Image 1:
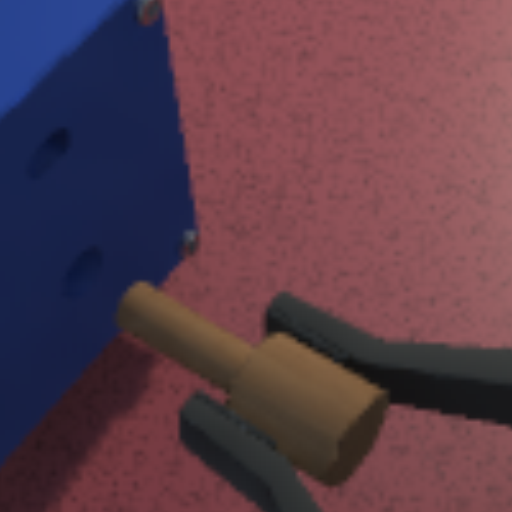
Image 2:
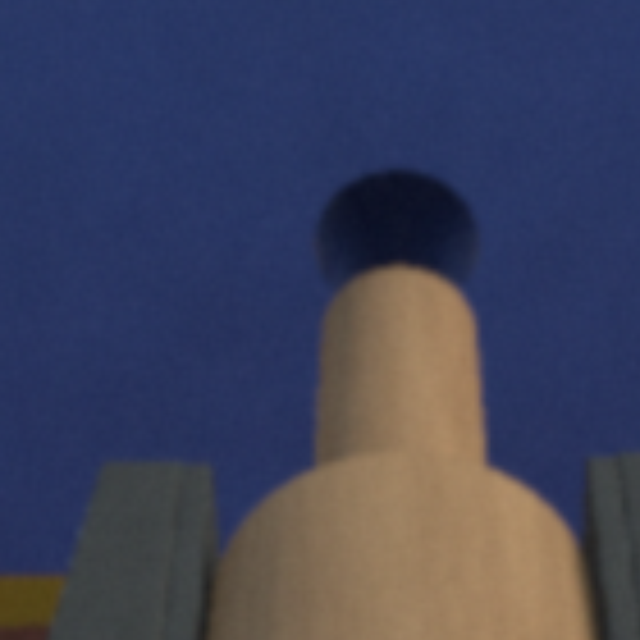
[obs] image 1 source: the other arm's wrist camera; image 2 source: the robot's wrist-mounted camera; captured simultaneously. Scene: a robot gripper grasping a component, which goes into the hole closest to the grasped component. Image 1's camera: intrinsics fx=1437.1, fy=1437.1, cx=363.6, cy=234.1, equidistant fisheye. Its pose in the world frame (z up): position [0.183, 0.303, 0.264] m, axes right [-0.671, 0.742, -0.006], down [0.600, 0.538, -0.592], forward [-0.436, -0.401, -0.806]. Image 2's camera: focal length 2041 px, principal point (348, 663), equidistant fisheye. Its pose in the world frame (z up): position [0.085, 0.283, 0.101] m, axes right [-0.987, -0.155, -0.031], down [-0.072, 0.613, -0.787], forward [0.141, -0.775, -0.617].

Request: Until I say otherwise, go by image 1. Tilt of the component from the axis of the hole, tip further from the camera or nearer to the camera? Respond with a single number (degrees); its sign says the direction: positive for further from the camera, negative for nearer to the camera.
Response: 0

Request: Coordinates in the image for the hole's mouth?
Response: (82, 273)

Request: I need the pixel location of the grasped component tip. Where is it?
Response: (132, 304)

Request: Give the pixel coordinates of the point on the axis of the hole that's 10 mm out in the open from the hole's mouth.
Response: (121, 297)

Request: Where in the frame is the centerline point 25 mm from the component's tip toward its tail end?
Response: (236, 367)

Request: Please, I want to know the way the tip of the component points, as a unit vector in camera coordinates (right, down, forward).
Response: [-0.83, -0.45, 0.34]

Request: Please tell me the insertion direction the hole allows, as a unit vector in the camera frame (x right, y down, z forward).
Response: [-0.83, -0.44, 0.33]

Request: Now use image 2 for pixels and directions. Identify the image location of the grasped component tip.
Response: (398, 336)

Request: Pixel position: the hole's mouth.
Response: (396, 244)

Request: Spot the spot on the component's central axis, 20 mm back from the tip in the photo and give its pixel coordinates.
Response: (400, 507)

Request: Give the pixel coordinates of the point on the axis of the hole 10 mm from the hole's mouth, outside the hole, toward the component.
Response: (398, 312)

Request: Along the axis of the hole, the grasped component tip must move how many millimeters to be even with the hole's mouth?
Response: 12.5 mm

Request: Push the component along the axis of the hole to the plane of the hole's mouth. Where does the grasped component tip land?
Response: (396, 250)

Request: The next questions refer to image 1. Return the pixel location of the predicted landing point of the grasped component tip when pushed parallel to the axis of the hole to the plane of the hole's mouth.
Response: (83, 274)
